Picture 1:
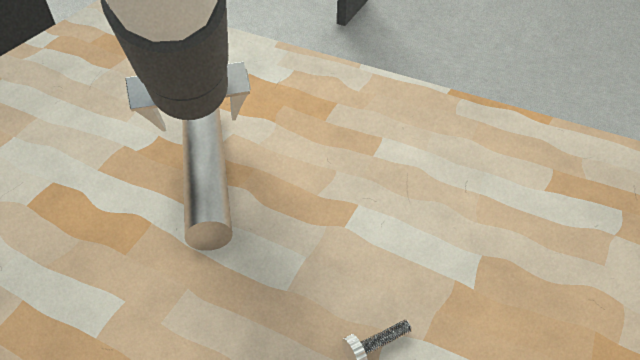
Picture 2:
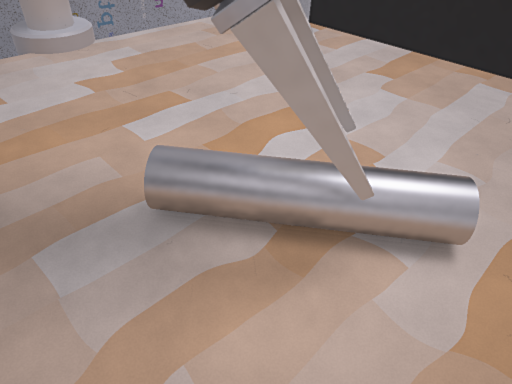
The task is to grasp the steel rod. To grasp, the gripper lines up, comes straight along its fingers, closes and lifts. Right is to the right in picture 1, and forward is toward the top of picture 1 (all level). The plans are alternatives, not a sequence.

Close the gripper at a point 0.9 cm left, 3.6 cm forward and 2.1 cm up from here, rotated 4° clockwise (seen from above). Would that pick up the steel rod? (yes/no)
no

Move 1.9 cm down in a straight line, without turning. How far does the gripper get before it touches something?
All the way

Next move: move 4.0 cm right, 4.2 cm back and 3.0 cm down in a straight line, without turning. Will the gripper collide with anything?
Yes
